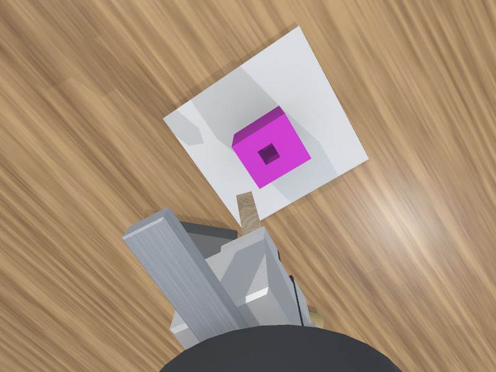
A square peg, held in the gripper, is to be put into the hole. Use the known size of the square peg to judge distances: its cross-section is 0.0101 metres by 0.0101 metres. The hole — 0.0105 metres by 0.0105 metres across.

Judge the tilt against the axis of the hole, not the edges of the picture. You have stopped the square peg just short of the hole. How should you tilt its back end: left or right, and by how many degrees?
Left, 6°

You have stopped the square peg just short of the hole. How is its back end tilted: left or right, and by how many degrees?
Right, 6°

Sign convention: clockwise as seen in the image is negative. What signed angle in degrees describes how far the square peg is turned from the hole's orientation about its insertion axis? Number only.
-19

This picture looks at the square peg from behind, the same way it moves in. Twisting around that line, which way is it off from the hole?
Clockwise.

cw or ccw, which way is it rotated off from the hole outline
cw

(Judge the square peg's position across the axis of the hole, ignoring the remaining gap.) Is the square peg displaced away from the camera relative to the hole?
Yes

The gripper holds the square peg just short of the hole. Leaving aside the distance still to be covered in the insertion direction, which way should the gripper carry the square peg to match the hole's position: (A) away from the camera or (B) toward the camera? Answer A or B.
B

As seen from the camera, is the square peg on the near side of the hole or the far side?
far

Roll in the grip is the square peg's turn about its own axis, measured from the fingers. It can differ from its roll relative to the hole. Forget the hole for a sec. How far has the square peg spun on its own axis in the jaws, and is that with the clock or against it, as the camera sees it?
14 degrees with the clock

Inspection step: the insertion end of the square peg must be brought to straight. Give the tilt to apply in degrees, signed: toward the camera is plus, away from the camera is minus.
-3°

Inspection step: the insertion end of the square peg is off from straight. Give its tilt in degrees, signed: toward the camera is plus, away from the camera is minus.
3°

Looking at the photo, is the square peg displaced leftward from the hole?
Yes

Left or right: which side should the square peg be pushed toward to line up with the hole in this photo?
right

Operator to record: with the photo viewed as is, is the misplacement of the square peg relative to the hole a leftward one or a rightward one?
Leftward
